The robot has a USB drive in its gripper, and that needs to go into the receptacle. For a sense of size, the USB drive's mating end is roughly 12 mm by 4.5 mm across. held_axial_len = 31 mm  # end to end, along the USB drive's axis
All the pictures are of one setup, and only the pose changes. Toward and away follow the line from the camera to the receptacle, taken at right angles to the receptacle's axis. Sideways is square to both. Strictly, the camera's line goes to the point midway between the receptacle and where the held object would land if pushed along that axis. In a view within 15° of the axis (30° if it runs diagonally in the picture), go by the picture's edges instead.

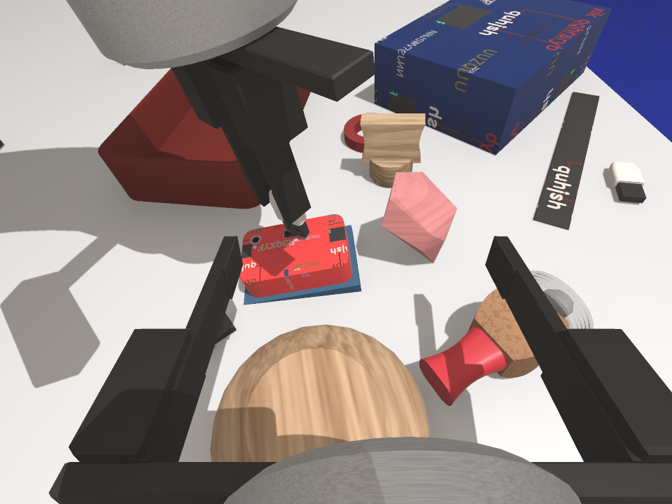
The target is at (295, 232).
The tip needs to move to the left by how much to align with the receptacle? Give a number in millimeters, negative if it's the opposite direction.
1.5
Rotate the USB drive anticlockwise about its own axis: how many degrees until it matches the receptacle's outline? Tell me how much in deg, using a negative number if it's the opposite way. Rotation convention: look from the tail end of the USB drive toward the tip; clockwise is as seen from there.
34
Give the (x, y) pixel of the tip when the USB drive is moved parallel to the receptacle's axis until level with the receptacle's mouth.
(299, 235)
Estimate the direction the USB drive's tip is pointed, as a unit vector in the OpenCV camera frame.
[0.18, 0.56, 0.81]
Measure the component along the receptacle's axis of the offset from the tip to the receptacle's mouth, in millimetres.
2.7 mm

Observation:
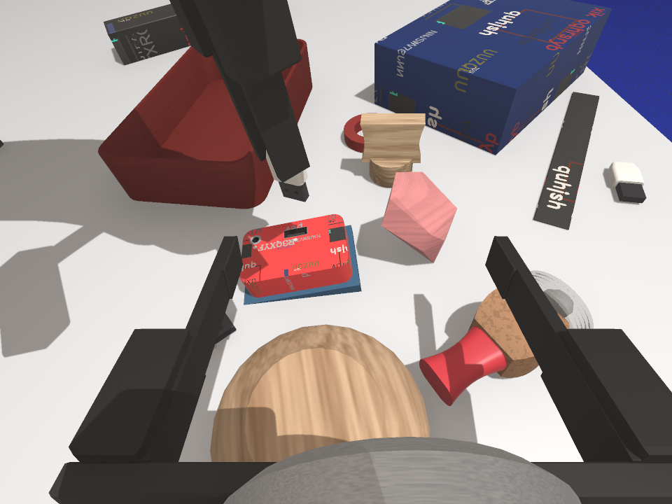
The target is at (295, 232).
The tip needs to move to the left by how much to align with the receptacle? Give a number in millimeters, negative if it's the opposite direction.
7.1
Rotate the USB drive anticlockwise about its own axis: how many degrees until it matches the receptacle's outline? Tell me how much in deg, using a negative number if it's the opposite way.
29
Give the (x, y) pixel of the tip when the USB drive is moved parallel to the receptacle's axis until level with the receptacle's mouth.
(310, 233)
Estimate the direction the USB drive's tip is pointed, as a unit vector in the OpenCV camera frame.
[0.12, 0.56, 0.82]
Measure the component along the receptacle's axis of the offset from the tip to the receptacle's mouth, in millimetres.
28.0 mm

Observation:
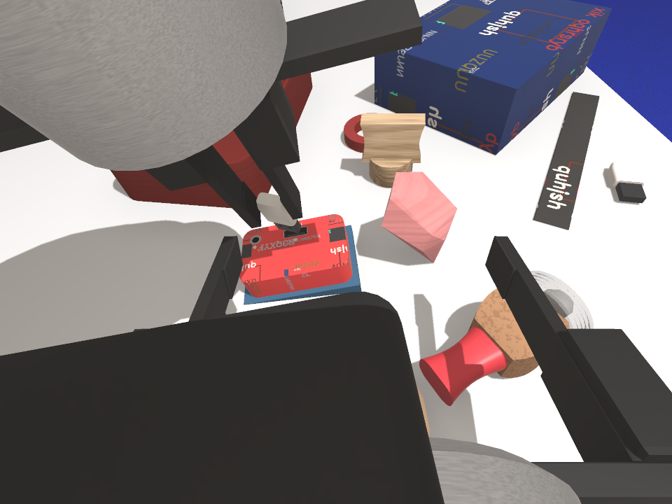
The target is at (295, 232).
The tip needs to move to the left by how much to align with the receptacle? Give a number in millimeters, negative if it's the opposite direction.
-1.7
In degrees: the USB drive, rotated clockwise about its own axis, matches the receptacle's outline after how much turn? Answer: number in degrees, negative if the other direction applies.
-25
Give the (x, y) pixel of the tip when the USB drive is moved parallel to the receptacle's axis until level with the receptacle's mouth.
(294, 237)
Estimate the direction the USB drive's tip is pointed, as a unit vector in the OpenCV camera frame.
[0.18, 0.34, 0.93]
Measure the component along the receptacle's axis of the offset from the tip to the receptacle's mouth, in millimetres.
8.4 mm

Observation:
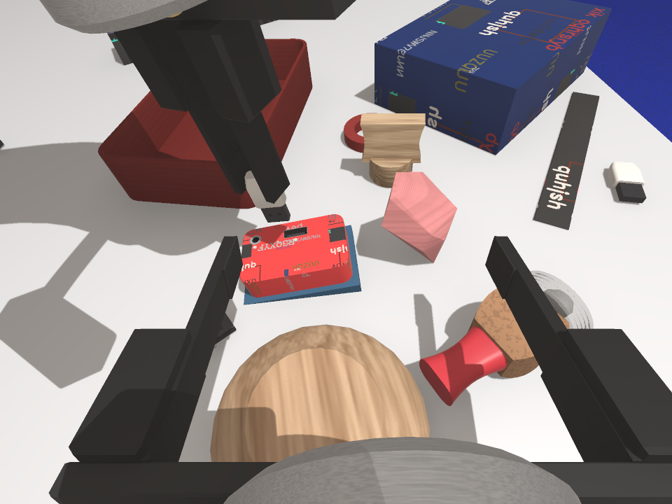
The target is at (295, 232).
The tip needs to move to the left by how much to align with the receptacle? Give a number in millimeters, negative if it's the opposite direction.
-5.1
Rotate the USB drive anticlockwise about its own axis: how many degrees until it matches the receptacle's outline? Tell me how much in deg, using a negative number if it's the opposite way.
9
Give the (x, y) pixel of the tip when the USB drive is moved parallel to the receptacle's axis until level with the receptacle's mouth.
(285, 233)
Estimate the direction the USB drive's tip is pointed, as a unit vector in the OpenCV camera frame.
[0.20, 0.61, 0.77]
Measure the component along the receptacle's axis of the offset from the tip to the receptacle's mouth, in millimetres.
11.7 mm

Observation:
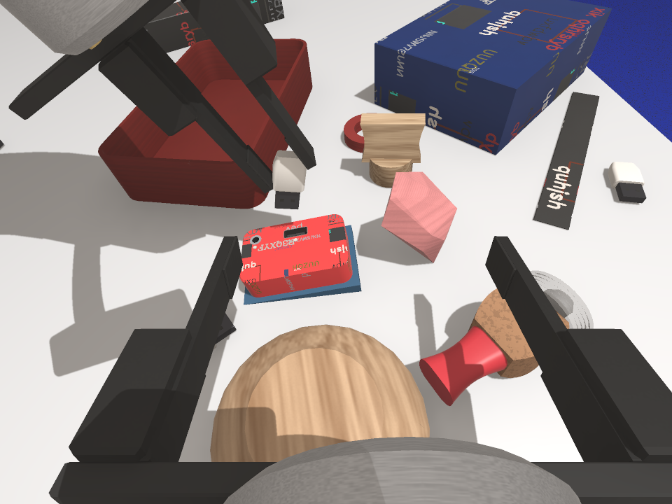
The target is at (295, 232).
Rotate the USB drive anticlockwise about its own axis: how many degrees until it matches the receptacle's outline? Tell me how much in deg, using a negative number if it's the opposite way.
-1
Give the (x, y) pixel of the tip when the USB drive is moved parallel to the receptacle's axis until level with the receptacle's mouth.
(295, 227)
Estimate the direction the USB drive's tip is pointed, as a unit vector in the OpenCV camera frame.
[-0.15, 0.69, 0.71]
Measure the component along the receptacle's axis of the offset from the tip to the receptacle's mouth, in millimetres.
16.7 mm

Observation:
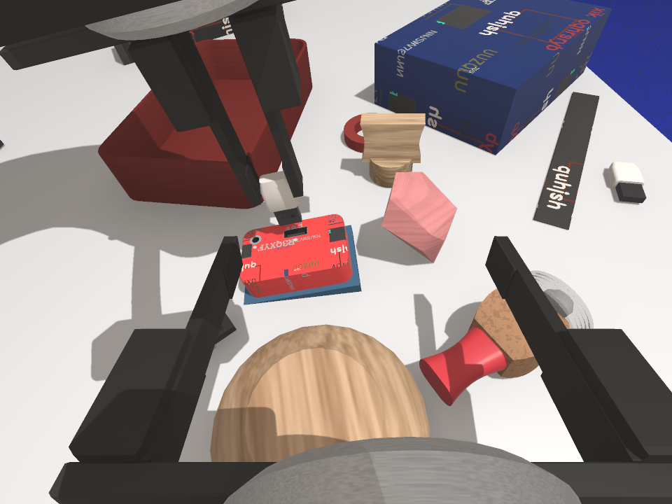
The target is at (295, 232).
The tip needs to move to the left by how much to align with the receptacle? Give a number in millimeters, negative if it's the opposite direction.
0.0
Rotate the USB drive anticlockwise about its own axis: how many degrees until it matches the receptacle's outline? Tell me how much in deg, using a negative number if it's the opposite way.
0
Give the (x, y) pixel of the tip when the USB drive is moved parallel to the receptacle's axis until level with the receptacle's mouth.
(295, 232)
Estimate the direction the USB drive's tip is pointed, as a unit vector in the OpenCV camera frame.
[0.18, 0.60, 0.78]
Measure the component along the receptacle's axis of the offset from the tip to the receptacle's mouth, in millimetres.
9.1 mm

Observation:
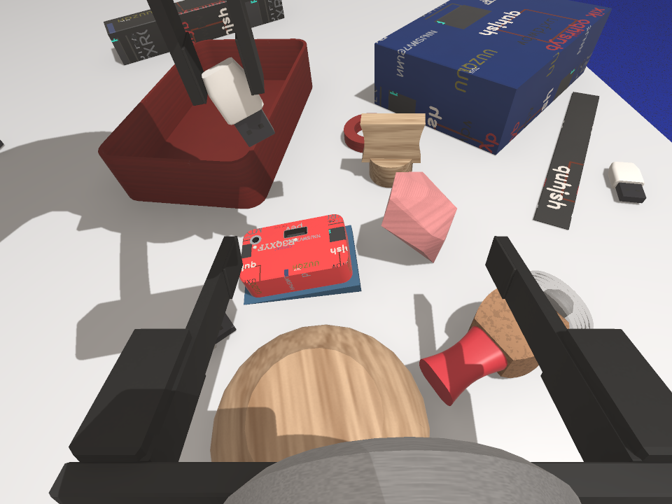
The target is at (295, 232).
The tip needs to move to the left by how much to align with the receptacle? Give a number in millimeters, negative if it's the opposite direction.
2.1
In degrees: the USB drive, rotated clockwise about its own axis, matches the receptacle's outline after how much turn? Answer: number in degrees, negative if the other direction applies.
13
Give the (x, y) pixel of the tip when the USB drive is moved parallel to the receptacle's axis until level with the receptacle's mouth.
(300, 234)
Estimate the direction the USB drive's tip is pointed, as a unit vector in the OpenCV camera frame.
[0.35, 0.56, 0.75]
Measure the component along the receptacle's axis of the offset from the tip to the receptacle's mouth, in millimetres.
61.9 mm

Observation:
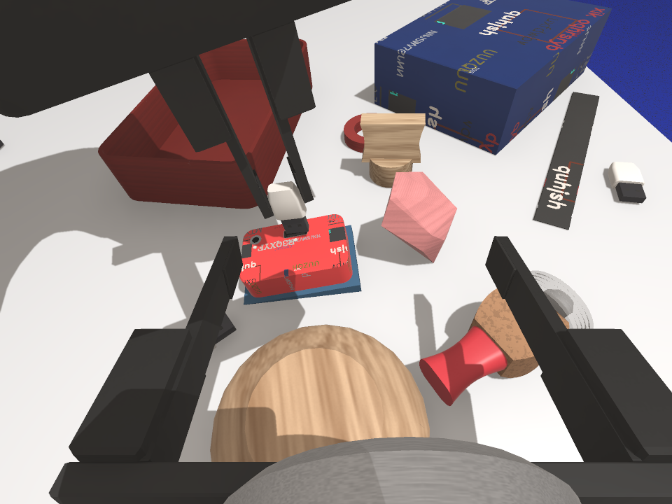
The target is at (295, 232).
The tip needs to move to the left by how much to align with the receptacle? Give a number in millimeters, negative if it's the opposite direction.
1.7
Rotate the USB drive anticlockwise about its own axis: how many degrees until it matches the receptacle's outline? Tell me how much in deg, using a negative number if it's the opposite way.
7
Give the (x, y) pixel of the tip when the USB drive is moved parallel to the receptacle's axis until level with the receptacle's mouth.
(300, 235)
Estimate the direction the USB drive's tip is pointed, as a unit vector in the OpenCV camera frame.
[0.18, 0.60, 0.78]
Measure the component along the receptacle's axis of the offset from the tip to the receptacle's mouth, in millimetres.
4.9 mm
